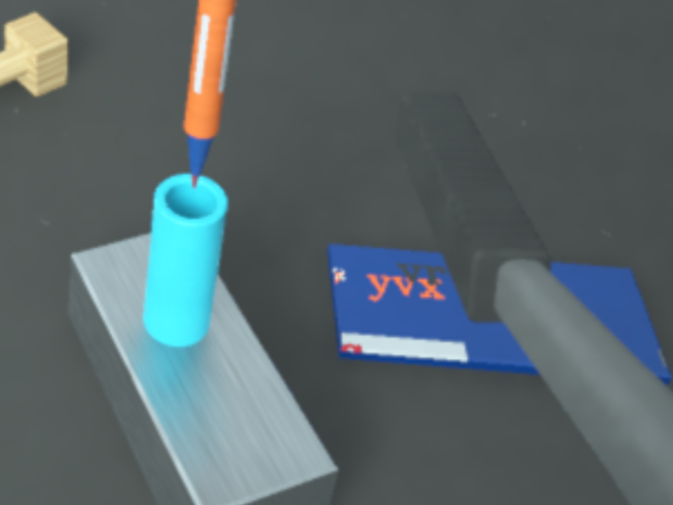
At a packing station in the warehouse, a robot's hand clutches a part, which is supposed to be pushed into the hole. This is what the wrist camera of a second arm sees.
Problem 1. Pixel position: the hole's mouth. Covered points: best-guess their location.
(191, 198)

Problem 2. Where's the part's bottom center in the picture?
(193, 187)

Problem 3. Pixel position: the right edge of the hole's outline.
(217, 201)

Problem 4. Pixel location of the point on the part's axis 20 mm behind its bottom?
(203, 112)

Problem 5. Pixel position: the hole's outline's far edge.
(193, 180)

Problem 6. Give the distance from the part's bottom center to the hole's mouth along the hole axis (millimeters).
8.3 mm

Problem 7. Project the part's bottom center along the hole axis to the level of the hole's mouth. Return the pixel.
(190, 215)

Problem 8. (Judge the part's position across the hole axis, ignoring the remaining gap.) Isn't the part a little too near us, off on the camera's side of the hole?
Yes

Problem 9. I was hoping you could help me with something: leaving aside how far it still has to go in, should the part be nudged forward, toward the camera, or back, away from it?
back

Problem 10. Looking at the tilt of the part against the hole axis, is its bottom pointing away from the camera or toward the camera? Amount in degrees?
Toward, 4°
